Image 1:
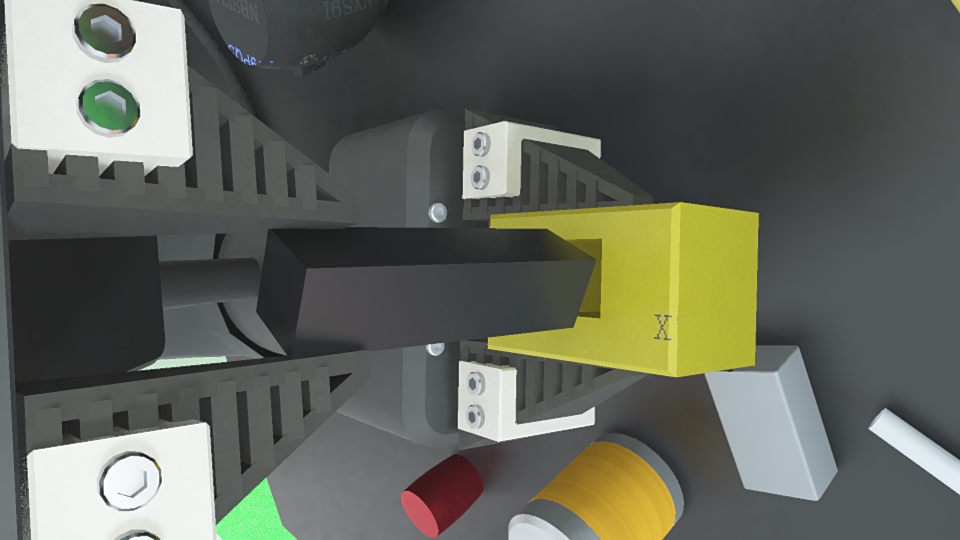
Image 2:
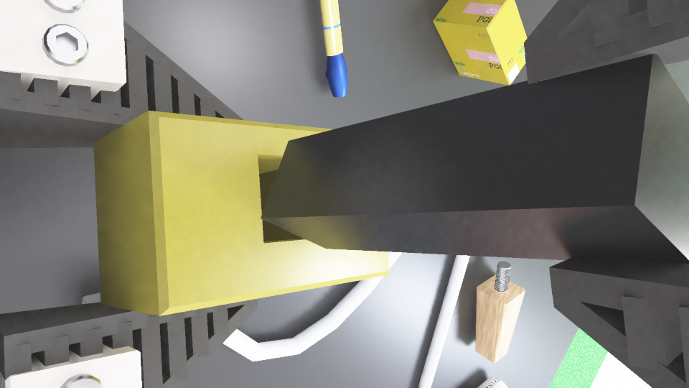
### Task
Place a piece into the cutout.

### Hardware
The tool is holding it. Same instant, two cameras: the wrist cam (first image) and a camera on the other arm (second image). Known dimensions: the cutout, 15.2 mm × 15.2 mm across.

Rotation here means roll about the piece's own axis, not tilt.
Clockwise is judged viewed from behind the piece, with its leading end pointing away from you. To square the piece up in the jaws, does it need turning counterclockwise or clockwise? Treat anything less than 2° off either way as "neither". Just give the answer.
Counterclockwise
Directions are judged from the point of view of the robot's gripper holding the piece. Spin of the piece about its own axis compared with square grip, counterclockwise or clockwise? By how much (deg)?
31° clockwise
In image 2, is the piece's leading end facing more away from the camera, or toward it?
Away
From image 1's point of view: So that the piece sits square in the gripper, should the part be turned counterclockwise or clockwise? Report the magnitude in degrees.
31° counterclockwise
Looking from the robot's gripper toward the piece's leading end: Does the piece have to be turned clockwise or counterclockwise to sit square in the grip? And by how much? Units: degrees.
31° counterclockwise
